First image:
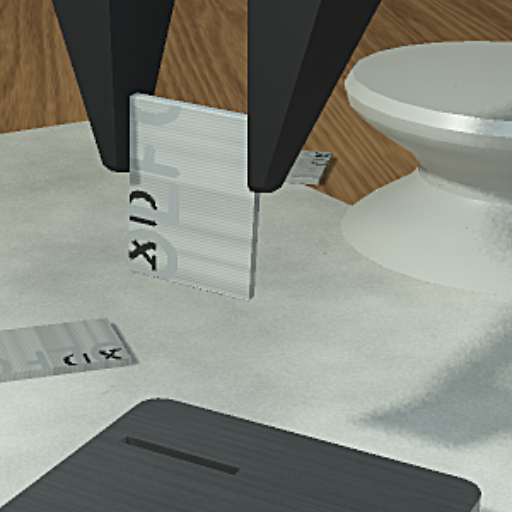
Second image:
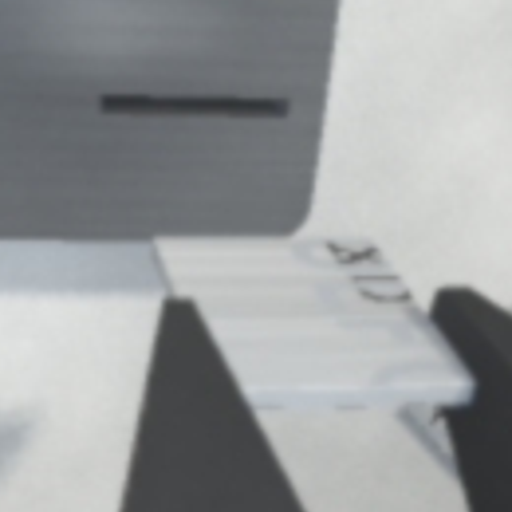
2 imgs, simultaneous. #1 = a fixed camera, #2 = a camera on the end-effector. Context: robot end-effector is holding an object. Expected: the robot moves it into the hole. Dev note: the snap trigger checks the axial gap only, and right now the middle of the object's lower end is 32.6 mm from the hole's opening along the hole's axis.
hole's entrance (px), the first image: (178, 454)
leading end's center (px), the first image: (190, 284)
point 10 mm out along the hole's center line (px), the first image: (178, 407)
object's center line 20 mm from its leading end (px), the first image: (193, 175)
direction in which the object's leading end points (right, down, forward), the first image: [-0.05, 0.88, 0.47]
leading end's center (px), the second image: (262, 246)
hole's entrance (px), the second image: (196, 106)
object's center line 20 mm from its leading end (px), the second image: (311, 334)
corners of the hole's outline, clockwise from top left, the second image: (101, 94), (290, 98), (287, 118), (99, 114)
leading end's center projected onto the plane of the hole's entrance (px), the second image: (192, 137)
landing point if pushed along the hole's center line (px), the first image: (189, 445)

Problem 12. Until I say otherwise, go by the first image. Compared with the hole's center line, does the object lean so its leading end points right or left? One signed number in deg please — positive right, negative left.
-1

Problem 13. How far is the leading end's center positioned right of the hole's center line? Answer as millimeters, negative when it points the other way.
2

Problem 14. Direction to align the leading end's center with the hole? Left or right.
left

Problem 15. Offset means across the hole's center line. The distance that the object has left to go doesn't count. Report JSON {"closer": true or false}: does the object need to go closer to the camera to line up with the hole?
{"closer": true}

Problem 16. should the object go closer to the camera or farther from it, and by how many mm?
closer to the camera, 3 mm

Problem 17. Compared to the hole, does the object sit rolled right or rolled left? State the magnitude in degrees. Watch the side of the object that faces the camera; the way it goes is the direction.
1° right

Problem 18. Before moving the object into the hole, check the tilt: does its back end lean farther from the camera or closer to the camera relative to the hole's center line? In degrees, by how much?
2° closer

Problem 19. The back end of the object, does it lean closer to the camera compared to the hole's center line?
yes
